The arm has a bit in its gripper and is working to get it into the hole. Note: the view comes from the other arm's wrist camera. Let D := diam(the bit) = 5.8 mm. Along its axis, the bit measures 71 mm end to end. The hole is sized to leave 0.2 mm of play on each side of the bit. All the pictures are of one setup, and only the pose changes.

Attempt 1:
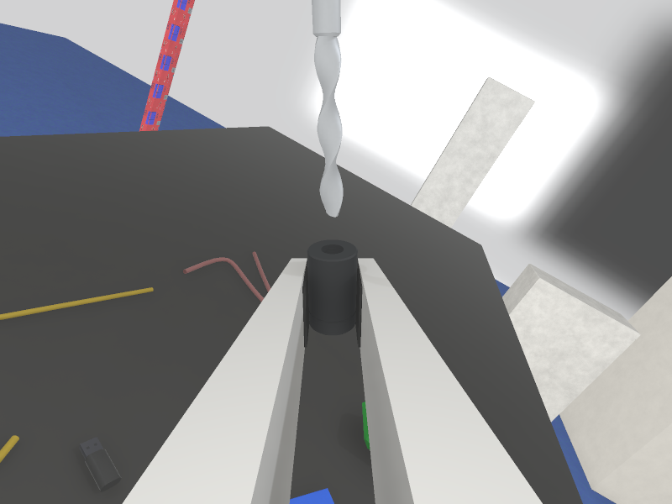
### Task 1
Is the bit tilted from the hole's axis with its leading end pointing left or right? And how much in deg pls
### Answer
right, 1.5°
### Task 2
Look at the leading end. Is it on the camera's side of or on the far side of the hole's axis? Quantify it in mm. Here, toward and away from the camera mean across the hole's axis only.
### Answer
camera's side, 1.7 mm
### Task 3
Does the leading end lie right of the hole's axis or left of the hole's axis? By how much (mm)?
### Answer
left, 0.1 mm
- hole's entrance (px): [332, 249]
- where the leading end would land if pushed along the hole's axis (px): [332, 251]
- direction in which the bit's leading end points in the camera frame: [0.03, 0.89, 0.46]
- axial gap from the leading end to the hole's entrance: 10.9 mm

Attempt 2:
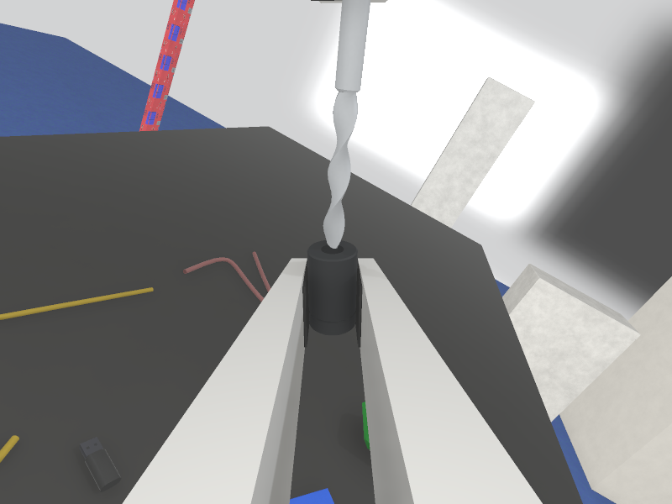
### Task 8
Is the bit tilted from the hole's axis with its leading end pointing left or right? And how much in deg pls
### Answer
left, 5.1°
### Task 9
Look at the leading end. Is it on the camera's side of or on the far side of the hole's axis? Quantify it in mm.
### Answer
far side, 2.6 mm
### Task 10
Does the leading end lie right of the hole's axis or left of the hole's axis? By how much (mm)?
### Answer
left, 0.1 mm
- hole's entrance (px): [332, 249]
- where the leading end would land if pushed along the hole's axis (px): [332, 245]
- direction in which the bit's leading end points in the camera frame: [-0.09, 0.86, 0.50]
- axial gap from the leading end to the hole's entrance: 0.4 mm

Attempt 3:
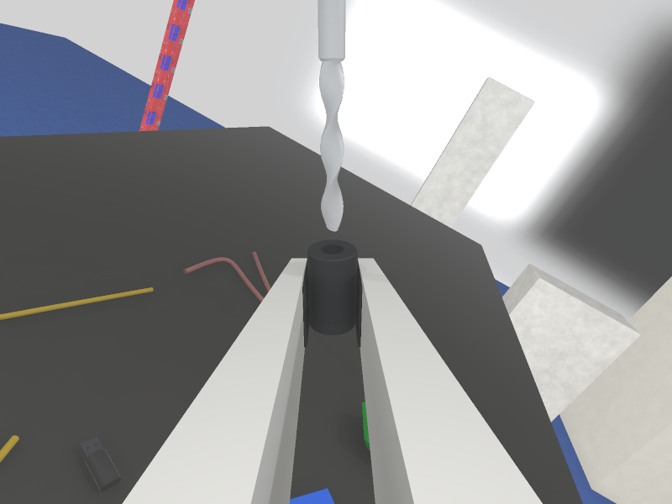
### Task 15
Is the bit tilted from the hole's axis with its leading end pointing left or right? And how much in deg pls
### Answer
right, 0.1°
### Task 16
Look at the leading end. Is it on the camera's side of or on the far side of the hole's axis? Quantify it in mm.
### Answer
0.0 mm
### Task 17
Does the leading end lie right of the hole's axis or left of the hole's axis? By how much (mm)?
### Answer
left, 0.1 mm
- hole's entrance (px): [332, 249]
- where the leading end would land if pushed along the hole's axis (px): [332, 249]
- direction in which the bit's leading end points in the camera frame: [0.00, 0.90, 0.43]
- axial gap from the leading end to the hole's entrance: 6.2 mm

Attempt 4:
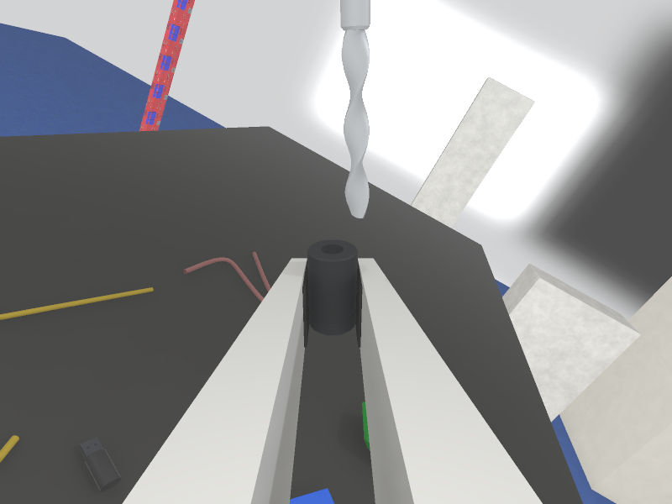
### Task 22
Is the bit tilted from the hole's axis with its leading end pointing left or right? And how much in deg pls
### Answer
right, 2.1°
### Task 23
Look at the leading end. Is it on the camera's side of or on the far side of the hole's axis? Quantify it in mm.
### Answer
camera's side, 5.1 mm
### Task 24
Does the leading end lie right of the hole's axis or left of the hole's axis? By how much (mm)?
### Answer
right, 6.3 mm
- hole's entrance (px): [332, 249]
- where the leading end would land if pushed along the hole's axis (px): [356, 257]
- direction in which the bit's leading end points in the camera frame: [0.04, 0.88, 0.46]
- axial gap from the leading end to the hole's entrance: 11.8 mm

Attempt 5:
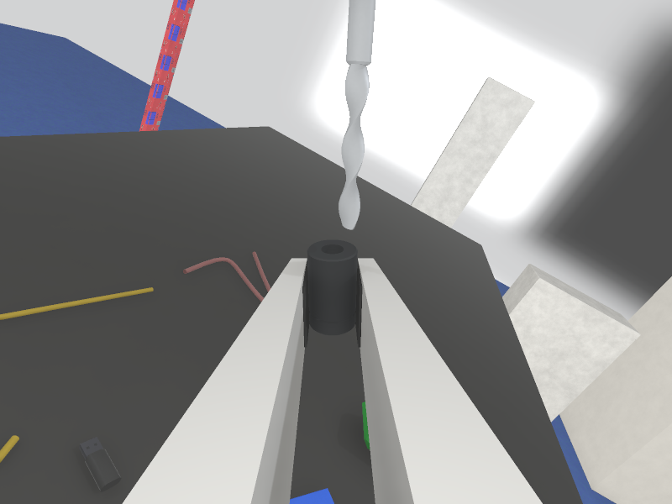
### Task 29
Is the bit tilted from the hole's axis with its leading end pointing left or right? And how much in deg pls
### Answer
left, 2.5°
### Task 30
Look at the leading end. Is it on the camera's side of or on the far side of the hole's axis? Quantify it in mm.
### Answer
far side, 2.5 mm
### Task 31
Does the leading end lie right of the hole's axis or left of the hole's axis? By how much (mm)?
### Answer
right, 4.2 mm
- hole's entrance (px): [332, 249]
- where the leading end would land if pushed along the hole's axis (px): [347, 245]
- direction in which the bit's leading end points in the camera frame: [-0.05, 0.92, 0.40]
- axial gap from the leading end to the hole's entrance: 5.7 mm

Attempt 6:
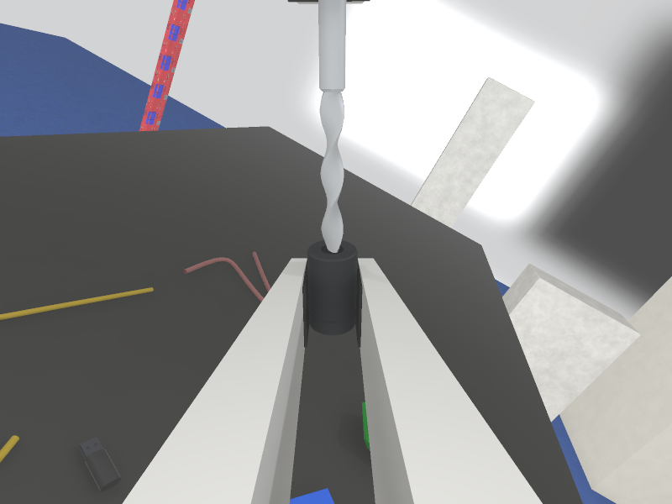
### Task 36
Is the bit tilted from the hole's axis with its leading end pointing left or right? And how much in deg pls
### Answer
0.0°
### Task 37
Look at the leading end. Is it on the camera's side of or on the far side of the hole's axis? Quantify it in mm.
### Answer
0.0 mm
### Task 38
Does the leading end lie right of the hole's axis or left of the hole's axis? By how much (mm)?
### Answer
0.0 mm
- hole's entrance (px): [332, 249]
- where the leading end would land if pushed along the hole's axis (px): [332, 249]
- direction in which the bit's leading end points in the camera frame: [0.00, 0.90, 0.43]
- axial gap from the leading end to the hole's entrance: 0.2 mm

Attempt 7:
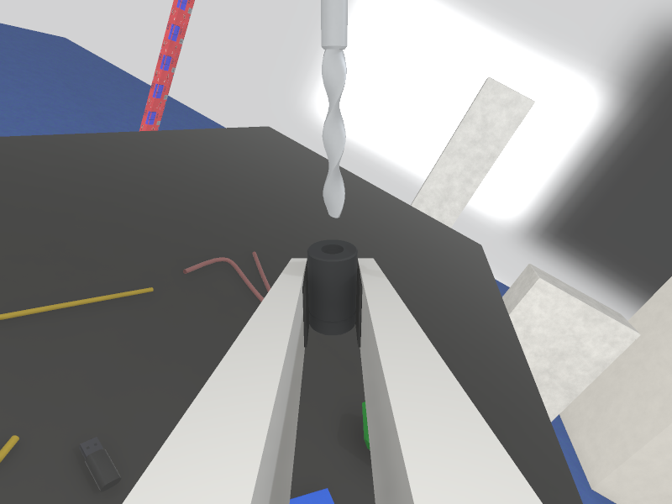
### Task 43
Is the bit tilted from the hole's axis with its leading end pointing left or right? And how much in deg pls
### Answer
0.0°
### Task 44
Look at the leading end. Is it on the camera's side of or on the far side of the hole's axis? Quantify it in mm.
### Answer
far side, 3.4 mm
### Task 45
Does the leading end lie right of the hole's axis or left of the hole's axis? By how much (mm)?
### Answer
right, 0.4 mm
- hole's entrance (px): [332, 249]
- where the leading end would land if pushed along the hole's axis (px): [333, 244]
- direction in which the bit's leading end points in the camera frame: [0.00, 0.90, 0.43]
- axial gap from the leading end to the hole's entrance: 8.7 mm

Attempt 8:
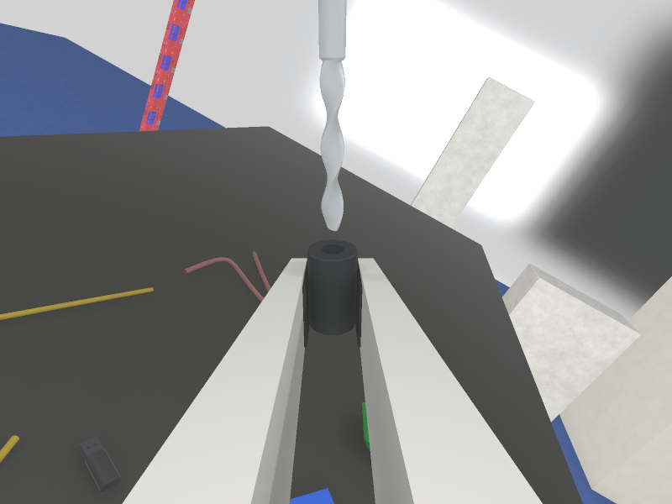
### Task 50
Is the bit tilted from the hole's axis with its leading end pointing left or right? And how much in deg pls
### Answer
0.0°
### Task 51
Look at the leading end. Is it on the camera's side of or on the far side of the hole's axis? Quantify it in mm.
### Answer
0.0 mm
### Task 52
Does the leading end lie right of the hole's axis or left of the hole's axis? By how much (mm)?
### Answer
0.0 mm
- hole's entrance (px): [332, 249]
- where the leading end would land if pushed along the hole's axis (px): [332, 249]
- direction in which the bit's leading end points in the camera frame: [0.00, 0.90, 0.43]
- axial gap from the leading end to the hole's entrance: 6.4 mm
